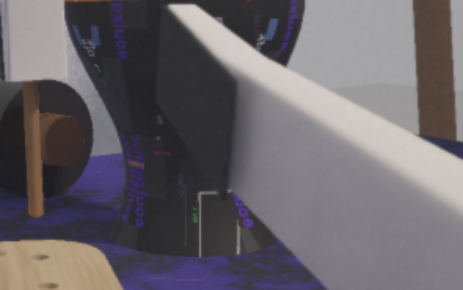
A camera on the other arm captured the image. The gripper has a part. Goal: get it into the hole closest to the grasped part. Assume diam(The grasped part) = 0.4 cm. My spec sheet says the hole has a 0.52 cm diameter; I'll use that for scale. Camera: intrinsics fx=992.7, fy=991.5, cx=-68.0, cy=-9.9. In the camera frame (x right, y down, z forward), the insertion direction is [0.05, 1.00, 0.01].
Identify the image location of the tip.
(36,216)
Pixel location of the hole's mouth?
(39,257)
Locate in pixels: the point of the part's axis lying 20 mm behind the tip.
(32,142)
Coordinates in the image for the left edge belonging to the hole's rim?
(29,257)
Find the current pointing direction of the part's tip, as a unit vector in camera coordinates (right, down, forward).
[0.05, 1.00, 0.01]
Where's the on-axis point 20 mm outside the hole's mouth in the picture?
(35,183)
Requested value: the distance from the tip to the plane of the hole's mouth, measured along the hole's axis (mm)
11.0
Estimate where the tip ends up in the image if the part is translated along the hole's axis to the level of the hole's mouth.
(38,257)
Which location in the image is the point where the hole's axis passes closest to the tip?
(37,216)
